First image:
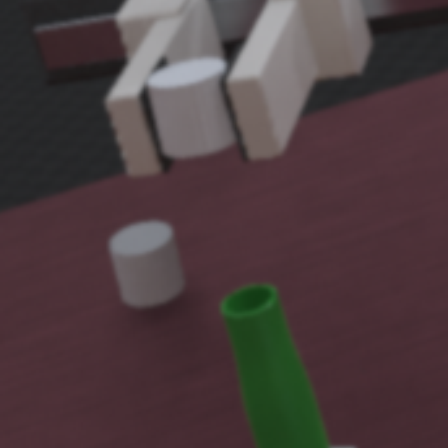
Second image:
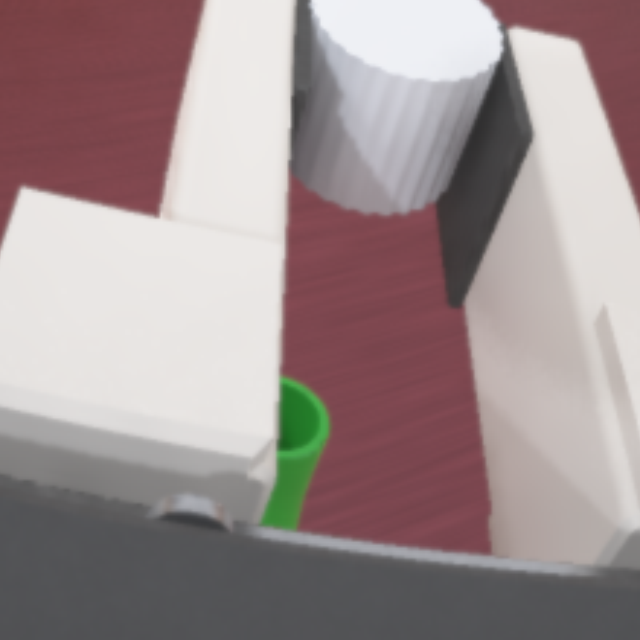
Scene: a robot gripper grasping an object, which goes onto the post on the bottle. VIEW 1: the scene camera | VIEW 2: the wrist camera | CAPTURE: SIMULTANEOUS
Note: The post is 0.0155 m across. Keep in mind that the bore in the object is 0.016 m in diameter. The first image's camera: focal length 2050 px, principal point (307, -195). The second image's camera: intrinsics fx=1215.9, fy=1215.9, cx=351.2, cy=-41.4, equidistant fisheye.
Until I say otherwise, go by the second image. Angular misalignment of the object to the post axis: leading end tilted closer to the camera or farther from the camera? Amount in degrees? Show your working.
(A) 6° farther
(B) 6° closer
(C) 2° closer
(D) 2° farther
Leading end at (364, 149)
10 mm back along its center line: (387, 82)
If it were straight, that would be at (389, 77)
The difference has a component of 4.7 px closer to the camera
At about 4.73 px/mm, that's 4.7 / 4.73 = 1.0 mm
Its tail end leans asin(1.0 / 10) = 6° that way, so its leading end points farther from the camera
So: A
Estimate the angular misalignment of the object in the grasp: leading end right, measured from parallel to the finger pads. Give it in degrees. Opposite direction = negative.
1
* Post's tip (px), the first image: (249, 299)
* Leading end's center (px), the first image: (202, 141)
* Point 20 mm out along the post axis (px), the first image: (229, 233)
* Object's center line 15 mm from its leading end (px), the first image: (189, 86)
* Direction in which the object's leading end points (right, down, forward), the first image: [0.21, 0.96, 0.17]
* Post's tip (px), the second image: (275, 414)
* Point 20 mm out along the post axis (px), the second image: (309, 314)
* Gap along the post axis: 46.8 mm
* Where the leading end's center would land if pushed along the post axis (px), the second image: (273, 414)
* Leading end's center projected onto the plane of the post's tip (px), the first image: (249, 299)
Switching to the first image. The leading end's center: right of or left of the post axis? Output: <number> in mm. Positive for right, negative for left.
0.2
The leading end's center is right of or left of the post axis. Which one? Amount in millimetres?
Right, 0.2 mm
